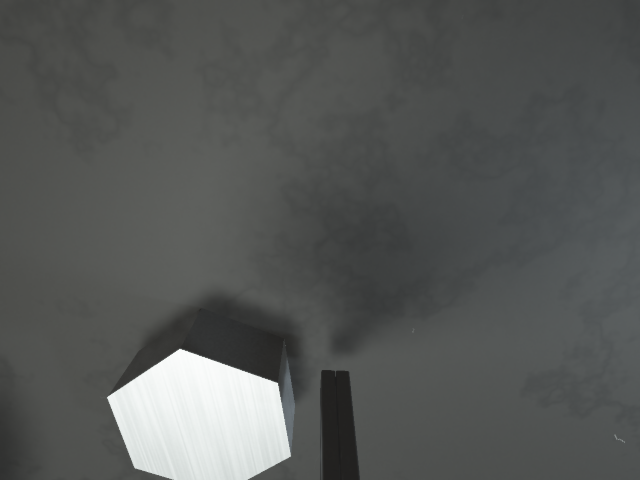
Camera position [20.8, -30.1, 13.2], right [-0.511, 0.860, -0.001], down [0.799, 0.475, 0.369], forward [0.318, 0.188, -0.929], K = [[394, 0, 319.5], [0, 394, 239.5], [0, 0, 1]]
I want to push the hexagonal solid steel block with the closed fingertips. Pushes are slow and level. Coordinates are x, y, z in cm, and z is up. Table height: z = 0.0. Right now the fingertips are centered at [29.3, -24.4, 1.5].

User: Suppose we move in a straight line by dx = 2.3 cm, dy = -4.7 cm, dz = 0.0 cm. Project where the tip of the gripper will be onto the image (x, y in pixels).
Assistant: [195, 370]

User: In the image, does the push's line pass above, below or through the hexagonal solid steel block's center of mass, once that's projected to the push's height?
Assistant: Above it

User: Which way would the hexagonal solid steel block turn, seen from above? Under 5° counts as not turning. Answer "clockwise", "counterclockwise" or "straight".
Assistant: counterclockwise

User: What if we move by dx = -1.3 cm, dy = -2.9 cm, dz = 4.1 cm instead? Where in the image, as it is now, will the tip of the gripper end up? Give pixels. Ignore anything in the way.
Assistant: [270, 411]

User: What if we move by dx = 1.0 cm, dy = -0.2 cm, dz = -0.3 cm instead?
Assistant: [316, 390]

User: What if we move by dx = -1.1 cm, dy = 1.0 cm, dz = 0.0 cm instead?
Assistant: [373, 371]
